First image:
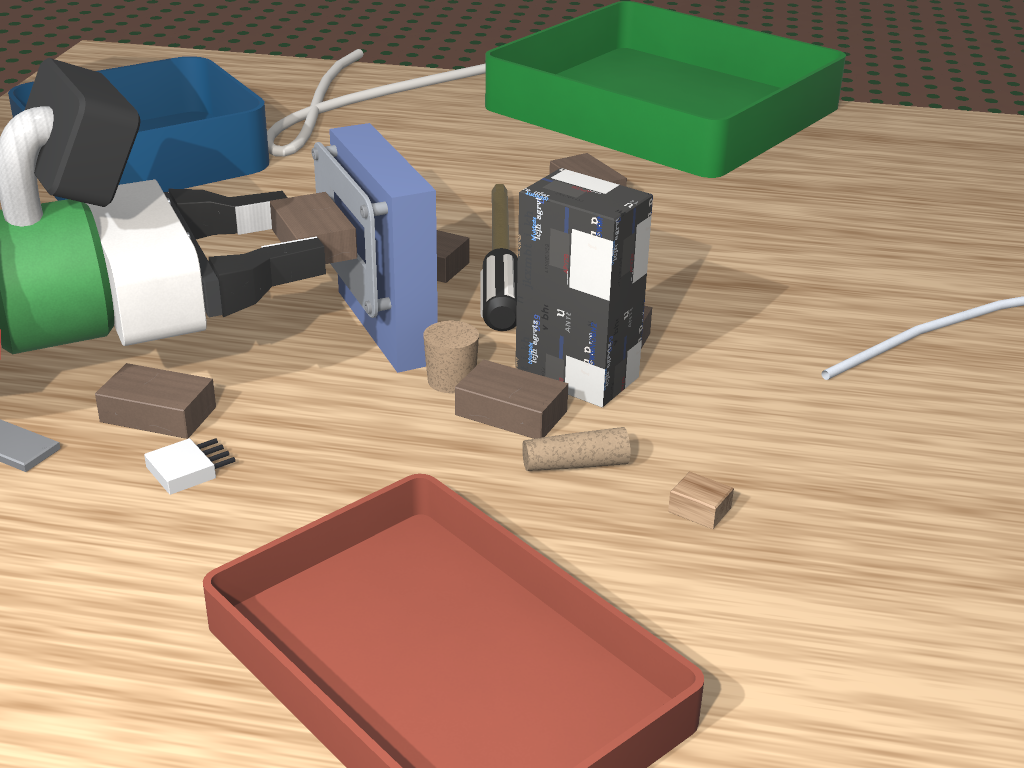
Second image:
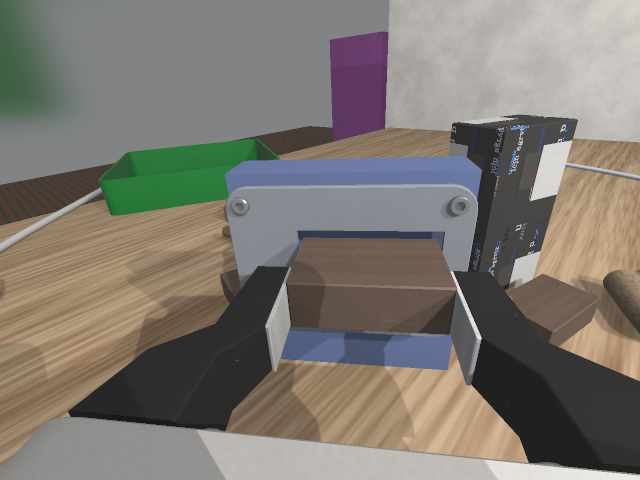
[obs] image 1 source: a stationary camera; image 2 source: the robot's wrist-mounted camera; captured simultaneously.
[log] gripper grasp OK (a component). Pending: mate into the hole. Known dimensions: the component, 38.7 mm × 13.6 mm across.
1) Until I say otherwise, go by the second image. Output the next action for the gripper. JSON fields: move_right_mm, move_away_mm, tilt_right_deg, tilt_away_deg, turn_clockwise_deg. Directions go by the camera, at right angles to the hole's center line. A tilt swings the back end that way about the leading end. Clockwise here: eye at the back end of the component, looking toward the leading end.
{"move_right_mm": 0.0, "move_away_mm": 1.7, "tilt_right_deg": 0, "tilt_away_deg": 0, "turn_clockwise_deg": 0}
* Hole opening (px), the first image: (347, 227)
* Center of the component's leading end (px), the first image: (341, 224)
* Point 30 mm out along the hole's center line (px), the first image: (277, 239)
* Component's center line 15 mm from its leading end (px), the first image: (307, 230)
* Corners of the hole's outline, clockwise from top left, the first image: (329, 185), (364, 227), (366, 269), (332, 226)
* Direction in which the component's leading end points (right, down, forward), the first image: [0.91, -0.21, 0.36]
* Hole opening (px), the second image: (367, 258)
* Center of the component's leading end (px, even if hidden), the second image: (368, 257)
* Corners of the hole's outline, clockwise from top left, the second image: (296, 230), (445, 231), (438, 286), (301, 281)
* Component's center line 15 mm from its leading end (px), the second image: (367, 285)
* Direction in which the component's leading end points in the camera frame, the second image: [0.13, -0.45, 0.88]
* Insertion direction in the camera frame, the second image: [0.13, -0.45, 0.88]
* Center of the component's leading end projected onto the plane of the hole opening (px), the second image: (368, 253)
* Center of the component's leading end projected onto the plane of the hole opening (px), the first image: (347, 223)
